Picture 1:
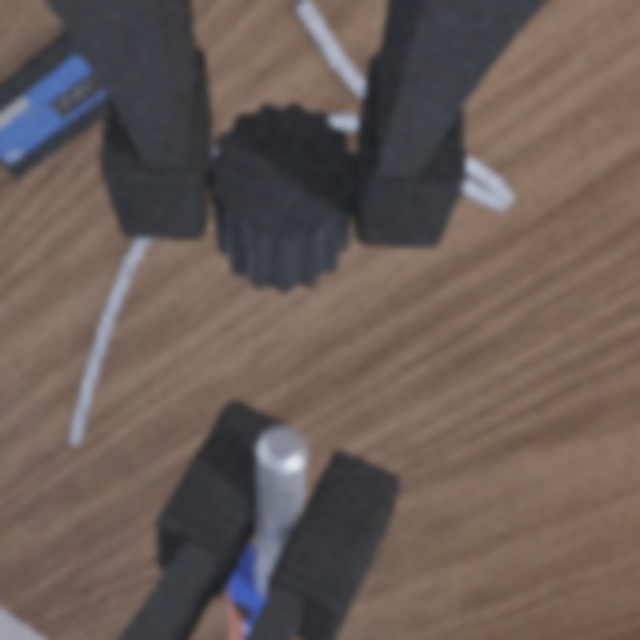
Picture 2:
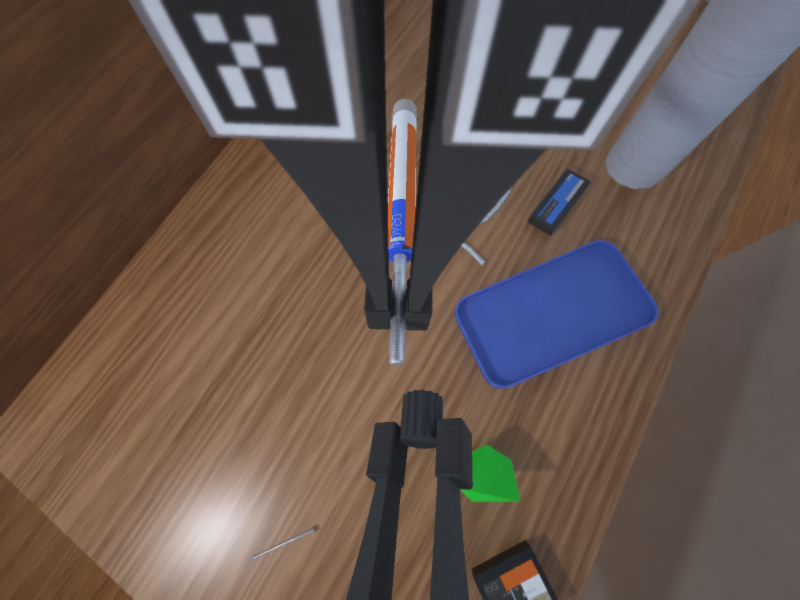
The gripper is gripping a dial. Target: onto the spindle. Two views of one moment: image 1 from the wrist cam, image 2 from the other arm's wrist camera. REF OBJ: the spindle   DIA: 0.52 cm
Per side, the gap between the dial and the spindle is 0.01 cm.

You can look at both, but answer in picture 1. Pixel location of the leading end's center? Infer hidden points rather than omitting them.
(282, 229)

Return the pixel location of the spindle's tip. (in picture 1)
(283, 444)

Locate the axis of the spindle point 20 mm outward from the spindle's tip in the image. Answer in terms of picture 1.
(289, 355)

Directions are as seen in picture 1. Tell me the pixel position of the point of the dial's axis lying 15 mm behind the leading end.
(283, 172)

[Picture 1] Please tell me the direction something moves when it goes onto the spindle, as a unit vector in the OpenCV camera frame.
[-0.04, 0.59, 0.81]

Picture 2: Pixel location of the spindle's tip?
(396, 364)

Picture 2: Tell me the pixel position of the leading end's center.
(422, 398)

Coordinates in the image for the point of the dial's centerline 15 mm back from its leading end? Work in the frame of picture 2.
(421, 439)

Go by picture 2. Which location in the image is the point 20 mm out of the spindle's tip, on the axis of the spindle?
(394, 428)

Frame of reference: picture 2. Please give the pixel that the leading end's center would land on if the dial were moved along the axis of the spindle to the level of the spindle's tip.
(422, 382)

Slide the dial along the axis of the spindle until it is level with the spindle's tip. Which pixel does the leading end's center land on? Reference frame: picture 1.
(281, 258)

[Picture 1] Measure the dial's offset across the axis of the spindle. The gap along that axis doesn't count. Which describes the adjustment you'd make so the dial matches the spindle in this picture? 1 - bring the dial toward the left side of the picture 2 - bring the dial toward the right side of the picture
2

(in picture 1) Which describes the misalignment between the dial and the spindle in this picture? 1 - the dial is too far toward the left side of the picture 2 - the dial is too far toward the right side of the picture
1

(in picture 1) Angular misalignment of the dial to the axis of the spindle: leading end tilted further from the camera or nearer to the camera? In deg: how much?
Further, 11°

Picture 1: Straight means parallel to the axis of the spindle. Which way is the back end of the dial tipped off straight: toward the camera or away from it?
The back end is tipped toward the camera.

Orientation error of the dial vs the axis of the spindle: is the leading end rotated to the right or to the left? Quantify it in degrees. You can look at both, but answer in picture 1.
Right, 1°

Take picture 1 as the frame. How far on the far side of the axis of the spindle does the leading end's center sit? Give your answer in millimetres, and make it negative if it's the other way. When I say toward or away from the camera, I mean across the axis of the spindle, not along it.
22.6

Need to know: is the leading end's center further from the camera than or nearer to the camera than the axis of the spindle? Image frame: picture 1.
Further

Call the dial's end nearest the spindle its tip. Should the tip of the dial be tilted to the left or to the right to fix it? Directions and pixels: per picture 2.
The tip should be tilted to the left.

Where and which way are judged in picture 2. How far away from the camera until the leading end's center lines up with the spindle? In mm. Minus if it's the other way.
-20.6
